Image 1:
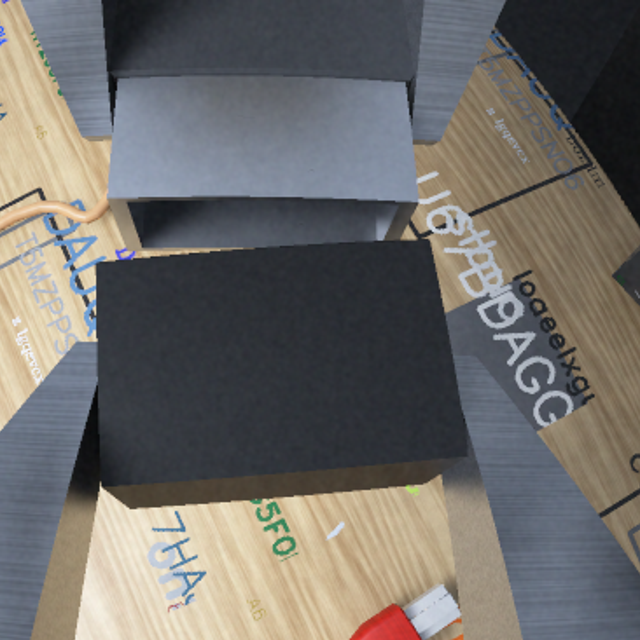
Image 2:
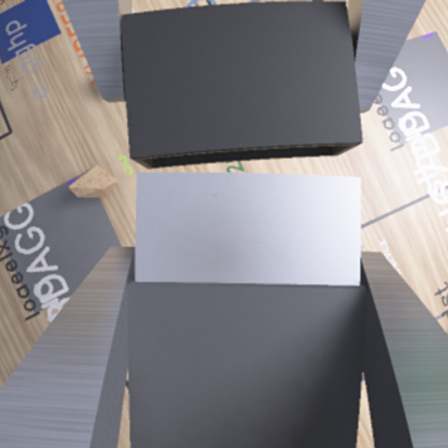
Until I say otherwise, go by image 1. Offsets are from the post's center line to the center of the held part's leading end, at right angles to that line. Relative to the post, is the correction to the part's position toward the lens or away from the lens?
Toward the lens
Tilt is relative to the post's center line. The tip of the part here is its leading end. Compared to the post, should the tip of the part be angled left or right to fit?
Right.
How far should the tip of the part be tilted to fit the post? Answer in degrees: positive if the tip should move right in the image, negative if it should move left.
+5°
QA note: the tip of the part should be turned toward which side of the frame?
Right
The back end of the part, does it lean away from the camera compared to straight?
No
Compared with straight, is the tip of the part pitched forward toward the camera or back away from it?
The tip is pitched back away from the camera.
